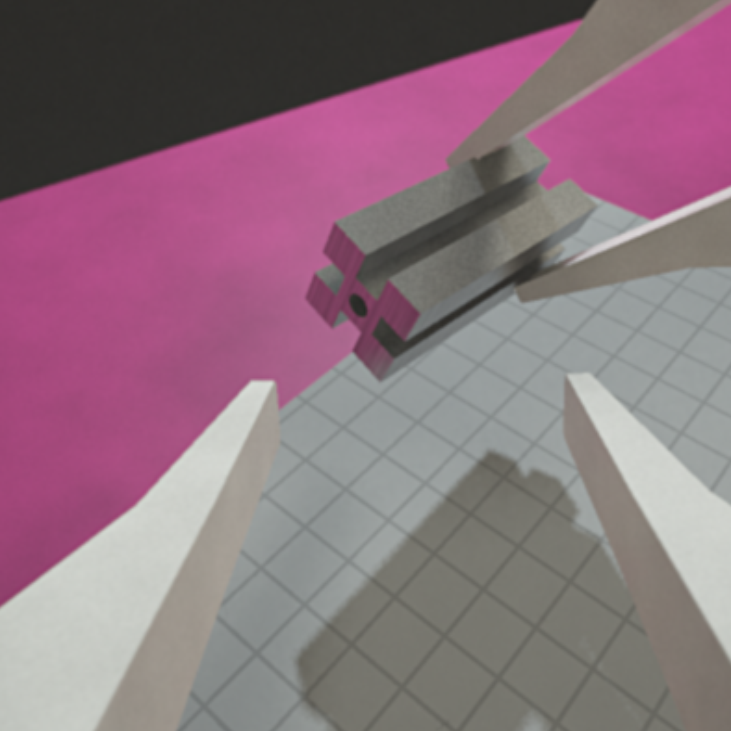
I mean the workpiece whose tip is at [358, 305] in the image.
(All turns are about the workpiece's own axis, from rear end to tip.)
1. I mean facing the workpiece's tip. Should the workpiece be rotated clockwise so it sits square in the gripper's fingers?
Yes
